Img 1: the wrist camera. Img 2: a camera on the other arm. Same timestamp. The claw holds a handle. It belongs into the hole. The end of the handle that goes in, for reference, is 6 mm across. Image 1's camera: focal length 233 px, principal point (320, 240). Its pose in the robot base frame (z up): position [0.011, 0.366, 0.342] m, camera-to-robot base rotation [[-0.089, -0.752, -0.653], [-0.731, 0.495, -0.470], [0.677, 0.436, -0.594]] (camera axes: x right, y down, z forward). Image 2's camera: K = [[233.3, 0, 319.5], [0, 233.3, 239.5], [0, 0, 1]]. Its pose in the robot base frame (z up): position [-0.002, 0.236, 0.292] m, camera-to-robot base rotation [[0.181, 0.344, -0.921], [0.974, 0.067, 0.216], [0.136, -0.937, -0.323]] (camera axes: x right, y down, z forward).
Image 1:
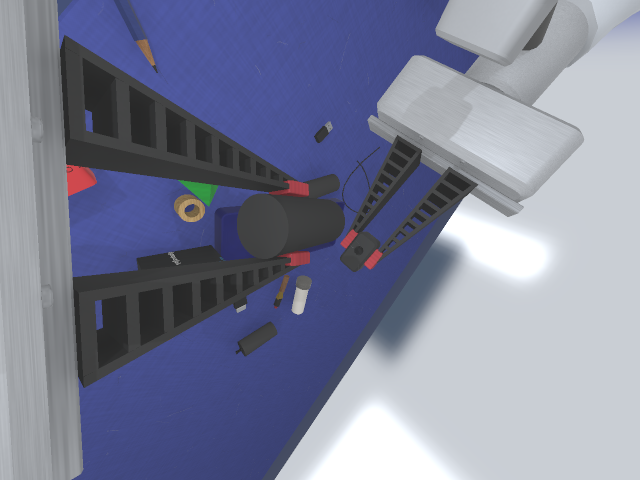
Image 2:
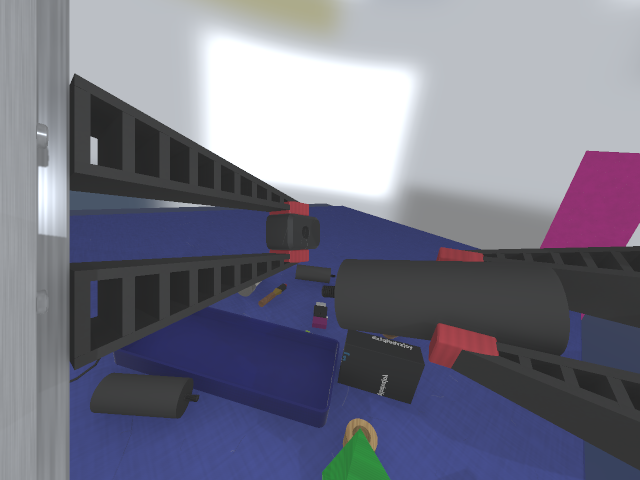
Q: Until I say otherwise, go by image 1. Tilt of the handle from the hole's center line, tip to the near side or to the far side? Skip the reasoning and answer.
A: near side
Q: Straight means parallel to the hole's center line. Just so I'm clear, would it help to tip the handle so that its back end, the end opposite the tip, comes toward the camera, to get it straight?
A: Yes
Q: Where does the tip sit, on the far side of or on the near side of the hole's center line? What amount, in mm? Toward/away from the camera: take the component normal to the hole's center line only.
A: 16.2 mm to the far side
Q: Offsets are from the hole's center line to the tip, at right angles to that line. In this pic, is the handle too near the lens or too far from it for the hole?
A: Too far
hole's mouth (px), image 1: (358, 250)
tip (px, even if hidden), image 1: (331, 220)
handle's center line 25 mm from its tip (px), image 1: (316, 221)
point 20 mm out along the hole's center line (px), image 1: (351, 252)
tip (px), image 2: (323, 291)
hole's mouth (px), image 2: (305, 232)
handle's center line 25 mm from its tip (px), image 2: (374, 294)
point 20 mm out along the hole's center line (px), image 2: (338, 231)
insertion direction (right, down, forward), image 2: [-0.88, 0.00, 0.48]
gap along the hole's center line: 15.3 mm
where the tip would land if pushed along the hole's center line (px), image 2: (298, 288)
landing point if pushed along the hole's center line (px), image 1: (337, 221)
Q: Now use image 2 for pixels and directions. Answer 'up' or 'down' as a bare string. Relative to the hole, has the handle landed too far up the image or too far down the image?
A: down
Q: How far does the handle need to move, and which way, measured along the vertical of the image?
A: 30.2 mm toward the top
